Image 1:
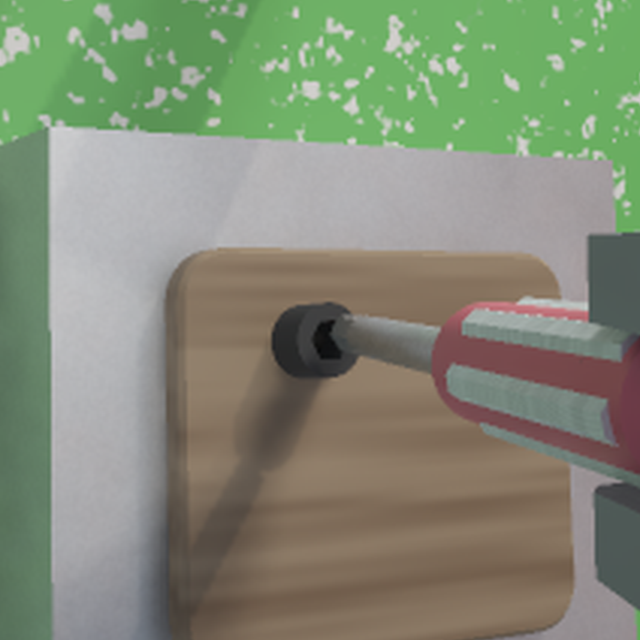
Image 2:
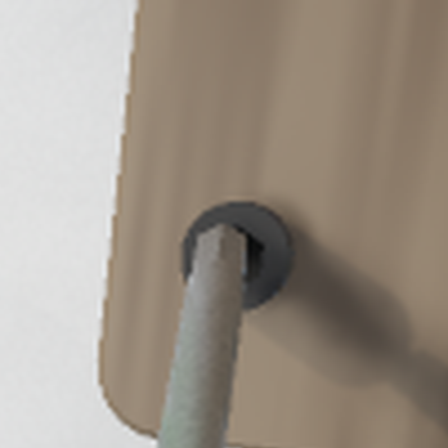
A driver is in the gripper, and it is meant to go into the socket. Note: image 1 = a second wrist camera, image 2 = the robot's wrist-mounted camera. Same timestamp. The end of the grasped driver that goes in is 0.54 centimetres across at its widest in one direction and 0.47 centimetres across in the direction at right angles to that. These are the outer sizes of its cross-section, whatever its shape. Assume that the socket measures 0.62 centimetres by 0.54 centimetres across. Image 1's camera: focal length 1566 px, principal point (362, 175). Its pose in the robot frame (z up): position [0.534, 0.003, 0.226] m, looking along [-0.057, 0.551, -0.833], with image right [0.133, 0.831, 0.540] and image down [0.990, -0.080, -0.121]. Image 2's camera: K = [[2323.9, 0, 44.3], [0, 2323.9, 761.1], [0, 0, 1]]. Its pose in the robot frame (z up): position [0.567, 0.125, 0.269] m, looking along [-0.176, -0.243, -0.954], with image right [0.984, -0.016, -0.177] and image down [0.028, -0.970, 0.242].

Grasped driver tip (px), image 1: (348, 332)
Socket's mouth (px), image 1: (330, 340)
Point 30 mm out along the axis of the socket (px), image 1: (456, 332)
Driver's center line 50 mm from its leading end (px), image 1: (460, 356)
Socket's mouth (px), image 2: (234, 257)
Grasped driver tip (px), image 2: (222, 248)
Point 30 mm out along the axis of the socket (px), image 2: (199, 270)
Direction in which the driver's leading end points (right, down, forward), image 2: [0.12, -0.54, 0.83]
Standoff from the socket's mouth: 3.5 mm
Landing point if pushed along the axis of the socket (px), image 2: (226, 247)
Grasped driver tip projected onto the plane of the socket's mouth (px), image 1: (335, 333)
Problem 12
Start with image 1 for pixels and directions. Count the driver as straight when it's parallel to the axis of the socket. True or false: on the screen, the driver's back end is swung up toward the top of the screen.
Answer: False
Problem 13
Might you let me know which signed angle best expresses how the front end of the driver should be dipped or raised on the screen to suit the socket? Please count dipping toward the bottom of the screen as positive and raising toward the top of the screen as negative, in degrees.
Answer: +4°
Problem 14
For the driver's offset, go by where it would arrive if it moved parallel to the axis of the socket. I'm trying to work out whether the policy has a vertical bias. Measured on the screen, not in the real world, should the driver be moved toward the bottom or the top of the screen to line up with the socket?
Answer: Bottom
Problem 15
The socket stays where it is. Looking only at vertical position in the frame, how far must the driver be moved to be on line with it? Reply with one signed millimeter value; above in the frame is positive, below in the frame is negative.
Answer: -0.9 mm
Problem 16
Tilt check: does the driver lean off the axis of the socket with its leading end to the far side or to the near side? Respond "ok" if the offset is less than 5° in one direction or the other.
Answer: Far side
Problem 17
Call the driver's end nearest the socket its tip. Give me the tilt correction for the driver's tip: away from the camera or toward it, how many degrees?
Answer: Toward the camera, 18°
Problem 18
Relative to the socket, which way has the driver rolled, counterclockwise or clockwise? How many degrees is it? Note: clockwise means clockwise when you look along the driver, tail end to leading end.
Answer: Counterclockwise, 4°
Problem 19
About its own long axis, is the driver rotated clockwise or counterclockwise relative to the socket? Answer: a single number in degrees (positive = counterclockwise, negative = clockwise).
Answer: 4
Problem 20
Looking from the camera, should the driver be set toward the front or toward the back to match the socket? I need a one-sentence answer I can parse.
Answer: It should be set toward the front.
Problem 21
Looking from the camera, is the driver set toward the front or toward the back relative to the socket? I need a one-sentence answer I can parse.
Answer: It is set toward the back.
